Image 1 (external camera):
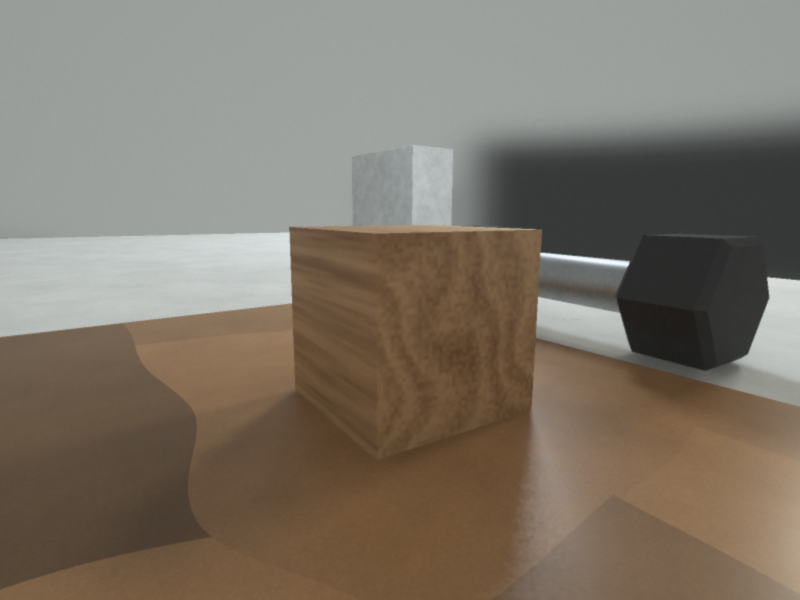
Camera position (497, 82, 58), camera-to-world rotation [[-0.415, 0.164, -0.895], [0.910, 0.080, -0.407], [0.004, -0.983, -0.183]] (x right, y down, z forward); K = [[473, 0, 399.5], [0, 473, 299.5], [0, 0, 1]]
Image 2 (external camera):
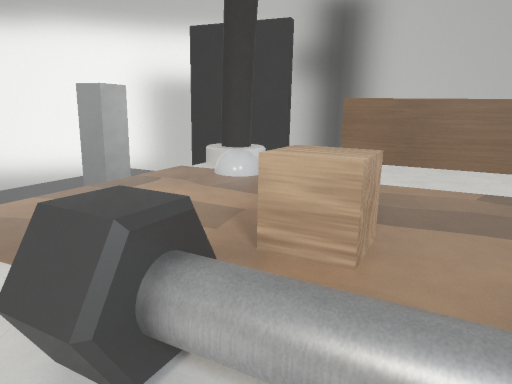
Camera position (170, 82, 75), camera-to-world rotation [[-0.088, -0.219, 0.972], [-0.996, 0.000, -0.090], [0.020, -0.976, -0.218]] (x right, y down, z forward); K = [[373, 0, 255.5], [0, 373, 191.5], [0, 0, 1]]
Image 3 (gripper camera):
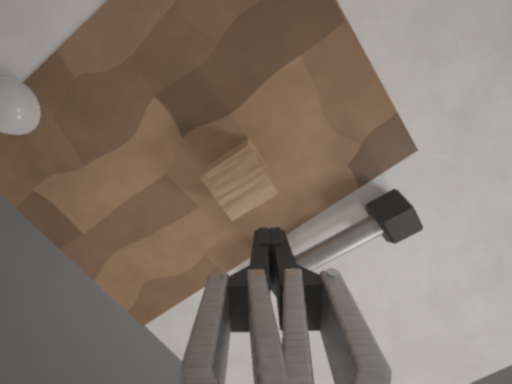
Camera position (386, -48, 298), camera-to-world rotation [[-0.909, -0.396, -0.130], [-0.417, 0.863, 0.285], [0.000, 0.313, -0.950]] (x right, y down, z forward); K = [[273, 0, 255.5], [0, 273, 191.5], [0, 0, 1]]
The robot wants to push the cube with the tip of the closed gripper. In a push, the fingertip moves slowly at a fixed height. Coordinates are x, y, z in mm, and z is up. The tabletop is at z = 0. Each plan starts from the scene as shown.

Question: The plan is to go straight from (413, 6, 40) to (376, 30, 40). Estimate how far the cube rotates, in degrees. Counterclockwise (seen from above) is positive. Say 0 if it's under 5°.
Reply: 19

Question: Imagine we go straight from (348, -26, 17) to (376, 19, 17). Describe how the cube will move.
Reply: It slides, and turns counterclockwise by about 50° (seen from above).
